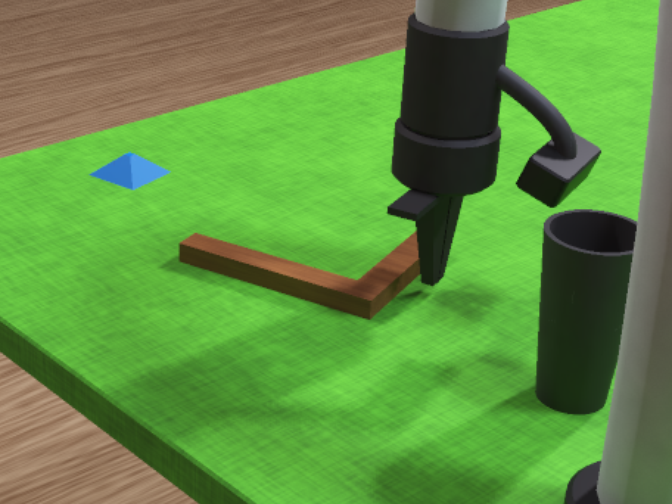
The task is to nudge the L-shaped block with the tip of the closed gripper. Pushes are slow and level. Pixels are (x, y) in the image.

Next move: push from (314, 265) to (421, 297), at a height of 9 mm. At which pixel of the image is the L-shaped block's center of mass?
(327, 271)

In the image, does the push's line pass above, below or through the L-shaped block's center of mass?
Through it

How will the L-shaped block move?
It slides along with almost no turn.
